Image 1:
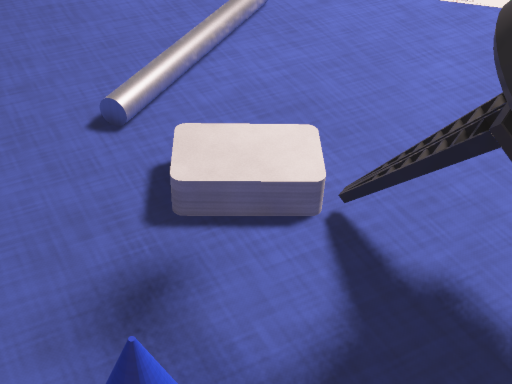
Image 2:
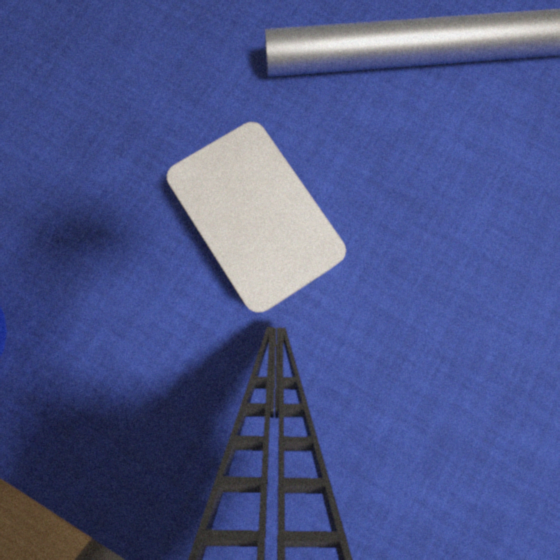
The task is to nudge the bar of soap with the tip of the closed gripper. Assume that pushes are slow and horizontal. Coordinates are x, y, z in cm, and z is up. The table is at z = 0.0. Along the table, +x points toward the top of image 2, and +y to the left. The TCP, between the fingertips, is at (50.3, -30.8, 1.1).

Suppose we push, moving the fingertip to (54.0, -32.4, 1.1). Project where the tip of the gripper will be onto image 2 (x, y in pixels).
(307, 257)

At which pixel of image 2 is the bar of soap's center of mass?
(257, 221)

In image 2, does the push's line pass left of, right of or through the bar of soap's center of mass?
Right of it

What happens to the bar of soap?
It slides, and turns counterclockwise by about 20° (seen from above).

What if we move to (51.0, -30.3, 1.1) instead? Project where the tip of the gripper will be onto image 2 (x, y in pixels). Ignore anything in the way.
(266, 317)

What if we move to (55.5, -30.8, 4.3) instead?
(276, 198)

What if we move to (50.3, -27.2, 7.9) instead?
(100, 361)
